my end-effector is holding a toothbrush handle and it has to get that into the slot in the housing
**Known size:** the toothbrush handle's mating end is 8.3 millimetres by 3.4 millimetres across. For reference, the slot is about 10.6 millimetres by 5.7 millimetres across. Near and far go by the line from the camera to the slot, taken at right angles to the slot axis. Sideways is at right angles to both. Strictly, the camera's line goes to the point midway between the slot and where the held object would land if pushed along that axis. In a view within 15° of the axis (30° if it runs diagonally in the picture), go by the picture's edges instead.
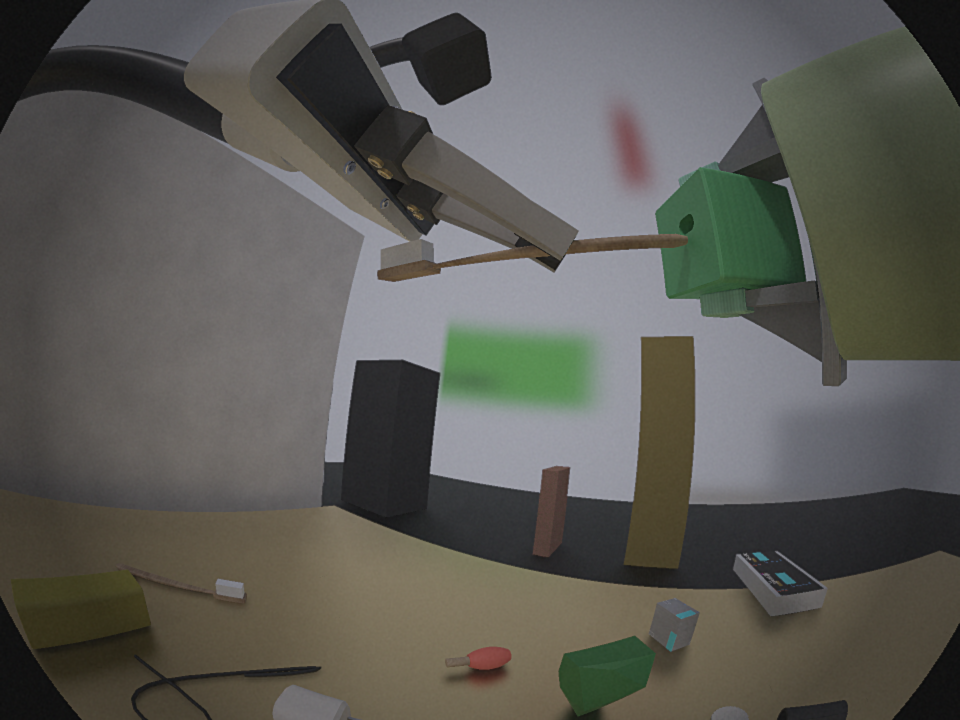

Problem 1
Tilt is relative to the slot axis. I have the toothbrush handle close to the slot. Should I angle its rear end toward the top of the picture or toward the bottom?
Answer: Top
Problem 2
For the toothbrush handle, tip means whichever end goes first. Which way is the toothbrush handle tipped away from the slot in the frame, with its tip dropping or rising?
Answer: rising
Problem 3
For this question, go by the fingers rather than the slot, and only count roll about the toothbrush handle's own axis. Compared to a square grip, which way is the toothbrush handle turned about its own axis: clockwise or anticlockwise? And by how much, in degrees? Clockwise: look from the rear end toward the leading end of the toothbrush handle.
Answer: 3° clockwise
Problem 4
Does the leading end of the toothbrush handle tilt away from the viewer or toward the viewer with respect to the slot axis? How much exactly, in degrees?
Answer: 17° toward
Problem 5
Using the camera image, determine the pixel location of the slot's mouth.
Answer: (686, 224)
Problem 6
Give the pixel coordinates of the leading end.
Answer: (686, 240)
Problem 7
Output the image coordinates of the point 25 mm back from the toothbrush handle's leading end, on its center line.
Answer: (612, 243)
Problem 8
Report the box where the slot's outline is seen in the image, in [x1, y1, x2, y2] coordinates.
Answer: [679, 213, 693, 235]
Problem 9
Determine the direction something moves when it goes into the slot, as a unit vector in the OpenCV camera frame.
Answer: [0.99, -0.05, -0.09]
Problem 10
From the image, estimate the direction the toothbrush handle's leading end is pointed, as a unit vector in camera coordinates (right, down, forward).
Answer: [0.92, -0.02, -0.40]
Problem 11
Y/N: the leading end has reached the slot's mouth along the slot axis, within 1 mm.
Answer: yes
